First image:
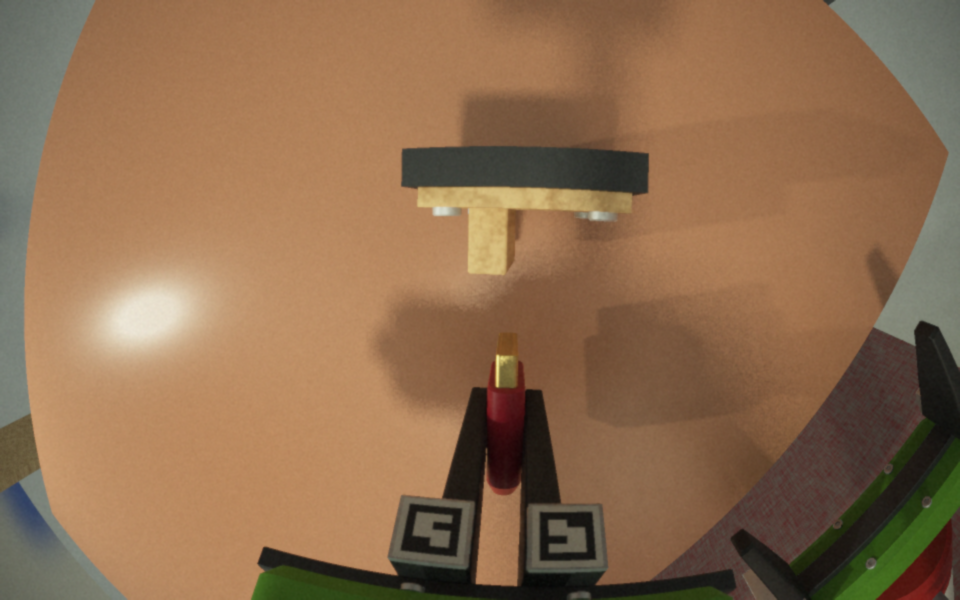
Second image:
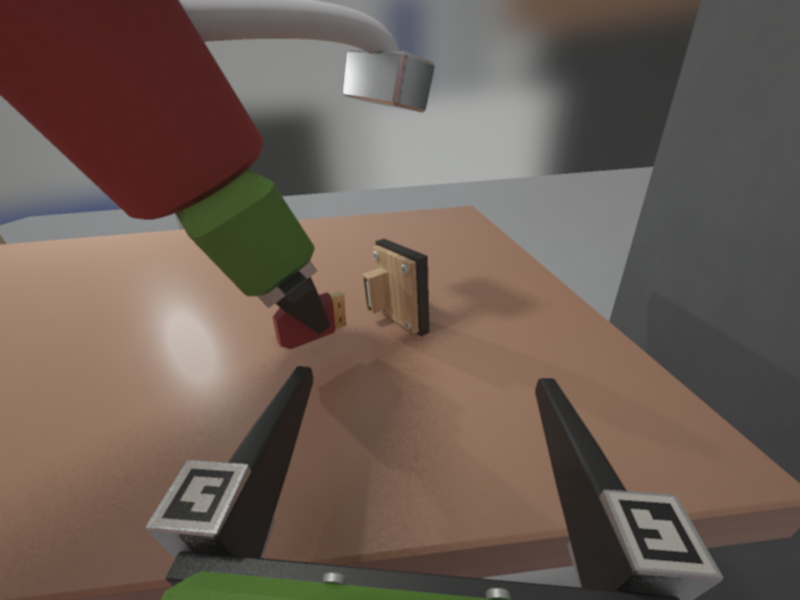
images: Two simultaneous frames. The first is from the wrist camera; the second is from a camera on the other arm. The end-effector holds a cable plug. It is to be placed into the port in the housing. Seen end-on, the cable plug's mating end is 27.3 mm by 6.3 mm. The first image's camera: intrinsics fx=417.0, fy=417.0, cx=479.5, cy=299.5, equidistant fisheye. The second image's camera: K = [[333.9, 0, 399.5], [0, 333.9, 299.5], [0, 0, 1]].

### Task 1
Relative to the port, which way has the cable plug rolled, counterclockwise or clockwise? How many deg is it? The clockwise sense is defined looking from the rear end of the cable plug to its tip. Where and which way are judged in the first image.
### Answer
Clockwise, 4 deg

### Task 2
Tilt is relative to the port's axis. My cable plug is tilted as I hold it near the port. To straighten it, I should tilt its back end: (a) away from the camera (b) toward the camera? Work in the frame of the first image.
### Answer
a

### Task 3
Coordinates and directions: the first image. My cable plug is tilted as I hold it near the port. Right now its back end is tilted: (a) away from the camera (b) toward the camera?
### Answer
b

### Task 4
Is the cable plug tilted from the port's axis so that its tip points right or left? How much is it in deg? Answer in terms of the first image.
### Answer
Left, 1 deg

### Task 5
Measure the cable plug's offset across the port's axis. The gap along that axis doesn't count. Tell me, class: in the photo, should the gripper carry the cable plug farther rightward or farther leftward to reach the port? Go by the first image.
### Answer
It should carry it farther leftward.

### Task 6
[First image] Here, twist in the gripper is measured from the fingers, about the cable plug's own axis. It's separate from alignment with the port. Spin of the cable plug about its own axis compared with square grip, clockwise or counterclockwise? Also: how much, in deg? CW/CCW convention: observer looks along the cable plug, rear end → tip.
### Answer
0 deg
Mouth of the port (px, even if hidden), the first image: (493, 266)
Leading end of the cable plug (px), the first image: (507, 342)
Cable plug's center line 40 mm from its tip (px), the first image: (504, 456)
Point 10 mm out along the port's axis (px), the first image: (493, 299)
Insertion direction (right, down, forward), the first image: [0.02, -0.98, -0.21]
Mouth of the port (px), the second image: (367, 294)
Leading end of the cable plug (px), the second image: (343, 308)
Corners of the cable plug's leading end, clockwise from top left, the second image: (340, 290), (344, 293), (346, 326), (342, 322)
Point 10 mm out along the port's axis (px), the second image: (356, 299)
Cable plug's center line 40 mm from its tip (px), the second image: (289, 327)
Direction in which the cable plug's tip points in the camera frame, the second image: [0.79, -0.29, 0.54]
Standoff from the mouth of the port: 23 mm
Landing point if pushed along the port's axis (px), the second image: (371, 297)
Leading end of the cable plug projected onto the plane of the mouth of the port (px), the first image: (510, 266)

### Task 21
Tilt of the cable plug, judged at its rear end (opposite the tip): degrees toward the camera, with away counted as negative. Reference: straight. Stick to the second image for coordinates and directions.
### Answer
3°

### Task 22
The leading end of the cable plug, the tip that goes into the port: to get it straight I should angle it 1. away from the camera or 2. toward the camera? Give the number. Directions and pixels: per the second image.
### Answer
2
